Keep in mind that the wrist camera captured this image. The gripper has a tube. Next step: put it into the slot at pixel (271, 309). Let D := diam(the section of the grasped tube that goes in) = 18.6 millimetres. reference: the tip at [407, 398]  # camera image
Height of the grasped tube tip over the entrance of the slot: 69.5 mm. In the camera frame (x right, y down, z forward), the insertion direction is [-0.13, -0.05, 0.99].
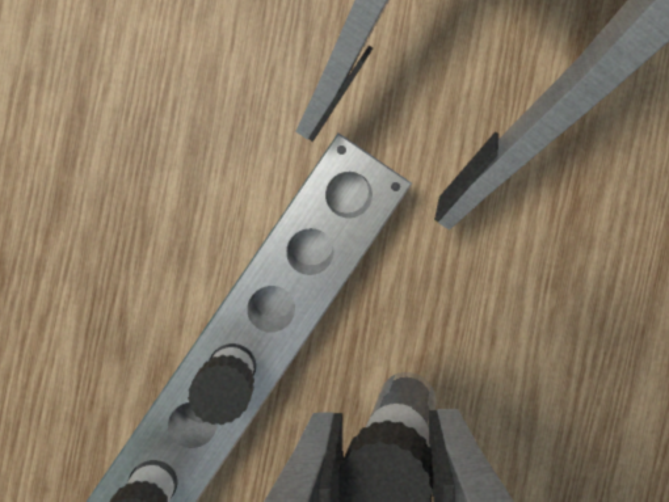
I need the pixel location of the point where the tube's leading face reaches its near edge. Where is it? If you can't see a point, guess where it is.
[407, 373]
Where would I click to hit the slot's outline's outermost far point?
[272, 332]
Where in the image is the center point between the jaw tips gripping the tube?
[386, 443]
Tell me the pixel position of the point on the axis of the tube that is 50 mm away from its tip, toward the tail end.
[385, 479]
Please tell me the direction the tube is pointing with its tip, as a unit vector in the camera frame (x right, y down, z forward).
[0.12, -0.04, 0.99]
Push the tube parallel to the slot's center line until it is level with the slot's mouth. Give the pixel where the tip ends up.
[386, 335]
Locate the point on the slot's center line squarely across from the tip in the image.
[251, 365]
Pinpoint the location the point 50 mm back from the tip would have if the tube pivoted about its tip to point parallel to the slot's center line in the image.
[436, 481]
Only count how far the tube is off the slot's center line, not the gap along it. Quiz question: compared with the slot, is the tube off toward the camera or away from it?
Away from it
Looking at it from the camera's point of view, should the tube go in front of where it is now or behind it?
front
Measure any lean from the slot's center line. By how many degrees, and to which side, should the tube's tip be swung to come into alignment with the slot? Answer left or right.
14 degrees, left
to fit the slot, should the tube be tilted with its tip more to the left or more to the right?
left
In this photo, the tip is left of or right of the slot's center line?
right
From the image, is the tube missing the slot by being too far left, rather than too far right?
No
